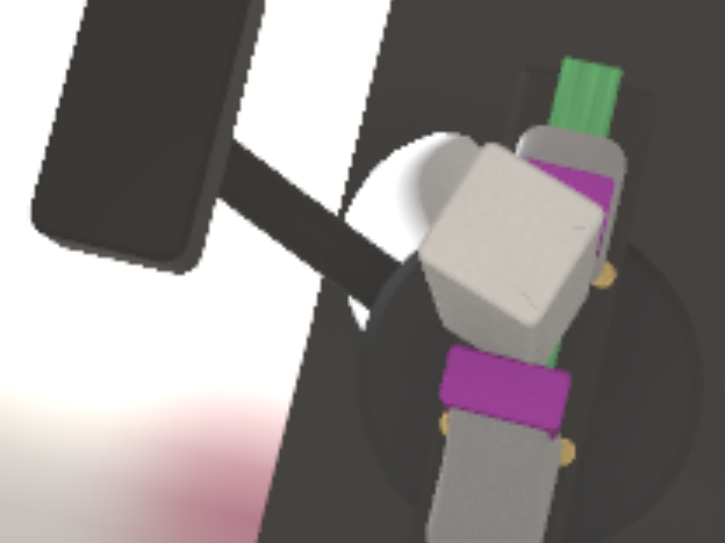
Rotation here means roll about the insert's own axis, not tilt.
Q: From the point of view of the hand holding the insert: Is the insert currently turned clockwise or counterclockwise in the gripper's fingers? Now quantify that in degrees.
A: 19 degrees counterclockwise
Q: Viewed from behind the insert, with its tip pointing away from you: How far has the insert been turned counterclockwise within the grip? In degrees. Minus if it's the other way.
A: 19
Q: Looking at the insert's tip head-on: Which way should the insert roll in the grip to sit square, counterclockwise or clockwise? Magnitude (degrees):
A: 19 degrees counterclockwise
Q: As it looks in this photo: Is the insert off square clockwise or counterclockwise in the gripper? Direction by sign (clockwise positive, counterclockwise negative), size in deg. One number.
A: 19
